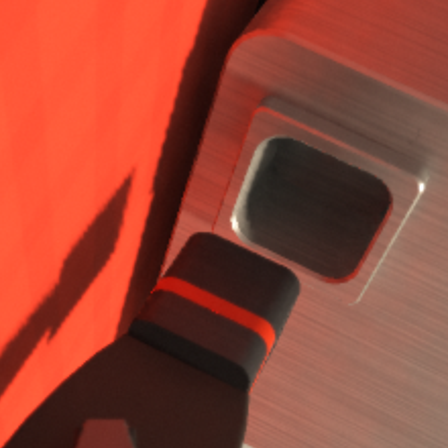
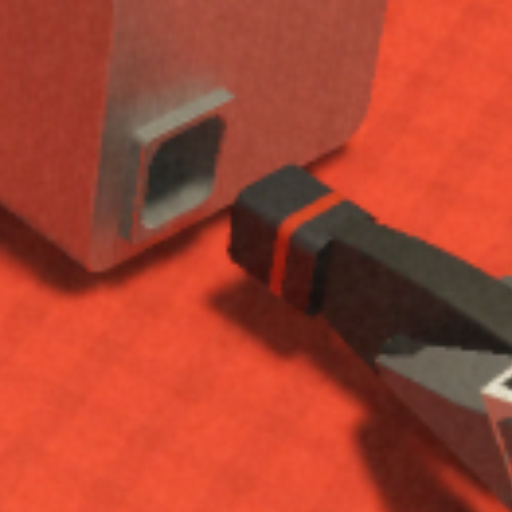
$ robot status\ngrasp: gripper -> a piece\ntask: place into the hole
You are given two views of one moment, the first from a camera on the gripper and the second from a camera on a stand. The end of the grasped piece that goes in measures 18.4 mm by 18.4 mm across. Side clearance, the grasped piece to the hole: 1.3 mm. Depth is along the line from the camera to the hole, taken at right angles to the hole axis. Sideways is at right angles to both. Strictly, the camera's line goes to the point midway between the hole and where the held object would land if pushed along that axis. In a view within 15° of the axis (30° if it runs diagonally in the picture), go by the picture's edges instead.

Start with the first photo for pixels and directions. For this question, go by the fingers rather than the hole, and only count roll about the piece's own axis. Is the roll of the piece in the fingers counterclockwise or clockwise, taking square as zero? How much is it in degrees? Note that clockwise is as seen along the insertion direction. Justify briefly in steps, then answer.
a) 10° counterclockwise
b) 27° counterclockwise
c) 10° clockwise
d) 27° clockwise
Across its tip, its midline runs from (183, 267) to (286, 315)
Square in the fingers, that would run from (182, 274) to (288, 308)
So it's rolled about 10° clockwise
Answer: c
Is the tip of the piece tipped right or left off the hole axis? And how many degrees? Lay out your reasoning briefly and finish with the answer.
Tip at (234, 291)
30 mm back along its center line: (152, 427)
If it were straight, that would be at (152, 427)
The difference has a component of 0.0 px left
At about 7.31 px/mm, that's 0.0 / 7.31 = 0.0 mm
Its rear end leans asin(0.0 / 30) = 0° that way
Answer: 0°
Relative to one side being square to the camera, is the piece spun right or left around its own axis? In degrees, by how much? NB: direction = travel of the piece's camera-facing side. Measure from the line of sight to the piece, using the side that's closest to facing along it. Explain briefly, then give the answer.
Across its tip, its midline runs from (183, 267) to (286, 315)
Square to the camera, that would run from (185, 262) to (283, 320)
So it's rolled about 7° left
Answer: Left, 7°
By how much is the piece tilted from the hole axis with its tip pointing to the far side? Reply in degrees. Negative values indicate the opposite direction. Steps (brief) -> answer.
If it were straight, the piece would be seen about 45° from end-on
It's seen about 45° from end-on
Its rear end leans 45 - 45 = 0°
Answer: 0
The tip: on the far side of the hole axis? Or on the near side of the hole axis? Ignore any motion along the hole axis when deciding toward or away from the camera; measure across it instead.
Far side
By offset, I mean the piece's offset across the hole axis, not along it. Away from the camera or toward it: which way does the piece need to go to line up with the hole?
toward
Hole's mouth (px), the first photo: (308, 213)
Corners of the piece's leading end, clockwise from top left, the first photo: (196, 225), (304, 275), (269, 351), (172, 304)
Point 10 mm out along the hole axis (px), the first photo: (285, 252)
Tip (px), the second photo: (260, 210)
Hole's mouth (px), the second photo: (184, 171)
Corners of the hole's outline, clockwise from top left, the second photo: (153, 147), (226, 111), (214, 194), (142, 232)
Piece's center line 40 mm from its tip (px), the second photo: (421, 320)
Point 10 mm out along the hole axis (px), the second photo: (221, 197)
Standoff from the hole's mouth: 13.8 mm
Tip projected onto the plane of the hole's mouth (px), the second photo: (208, 175)
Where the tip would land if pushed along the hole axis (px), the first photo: (266, 237)
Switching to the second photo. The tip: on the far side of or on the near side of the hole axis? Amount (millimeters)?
Far side, 8.6 mm
